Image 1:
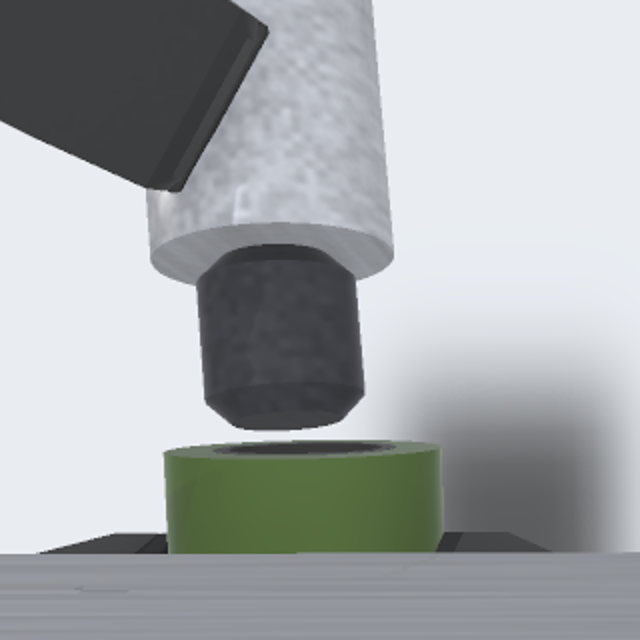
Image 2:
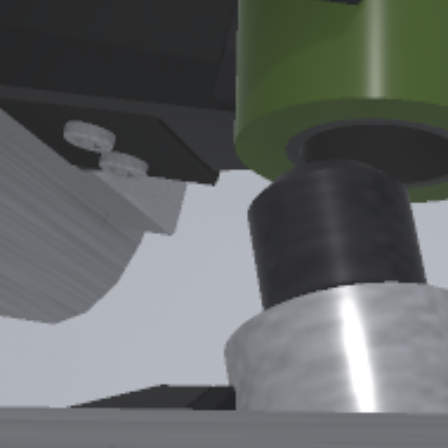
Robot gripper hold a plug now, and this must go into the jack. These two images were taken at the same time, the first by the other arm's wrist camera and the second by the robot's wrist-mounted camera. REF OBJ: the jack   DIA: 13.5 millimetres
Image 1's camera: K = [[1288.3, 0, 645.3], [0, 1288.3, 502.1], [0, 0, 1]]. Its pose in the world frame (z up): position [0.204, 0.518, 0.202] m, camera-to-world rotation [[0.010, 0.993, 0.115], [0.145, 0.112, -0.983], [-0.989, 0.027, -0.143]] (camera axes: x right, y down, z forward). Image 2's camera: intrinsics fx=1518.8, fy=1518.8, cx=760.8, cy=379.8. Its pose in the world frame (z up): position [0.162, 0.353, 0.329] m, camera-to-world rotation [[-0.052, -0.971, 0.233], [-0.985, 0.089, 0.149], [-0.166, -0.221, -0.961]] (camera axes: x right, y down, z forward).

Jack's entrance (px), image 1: (306, 448)
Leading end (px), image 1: (288, 421)
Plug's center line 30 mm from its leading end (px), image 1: (261, 81)
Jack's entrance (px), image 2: (383, 155)
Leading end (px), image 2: (325, 187)
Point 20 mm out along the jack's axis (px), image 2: (382, 386)
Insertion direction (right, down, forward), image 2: [-0.05, -0.97, 0.23]
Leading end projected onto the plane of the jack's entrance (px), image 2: (326, 157)
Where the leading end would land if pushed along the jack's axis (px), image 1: (289, 452)
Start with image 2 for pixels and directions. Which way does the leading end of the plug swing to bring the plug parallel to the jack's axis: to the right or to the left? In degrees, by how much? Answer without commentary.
Right, 10°
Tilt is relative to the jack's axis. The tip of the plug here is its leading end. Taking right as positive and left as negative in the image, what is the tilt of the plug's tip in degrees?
-10°
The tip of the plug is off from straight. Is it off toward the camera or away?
away
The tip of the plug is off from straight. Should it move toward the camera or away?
toward
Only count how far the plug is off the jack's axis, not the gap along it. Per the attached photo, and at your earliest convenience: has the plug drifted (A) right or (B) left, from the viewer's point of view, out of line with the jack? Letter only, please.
B
